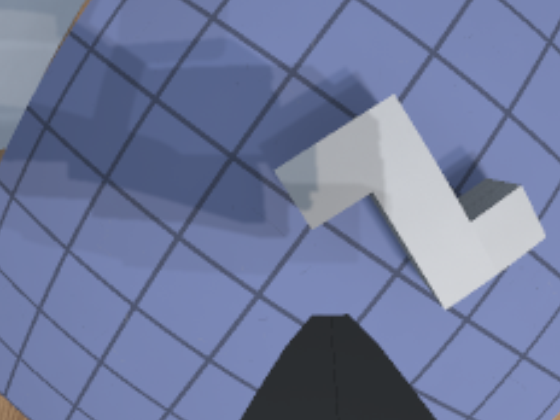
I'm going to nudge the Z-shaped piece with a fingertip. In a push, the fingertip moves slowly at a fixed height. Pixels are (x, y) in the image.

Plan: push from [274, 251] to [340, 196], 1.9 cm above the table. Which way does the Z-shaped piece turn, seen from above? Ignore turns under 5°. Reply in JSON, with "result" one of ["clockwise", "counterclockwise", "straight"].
{"result": "clockwise"}
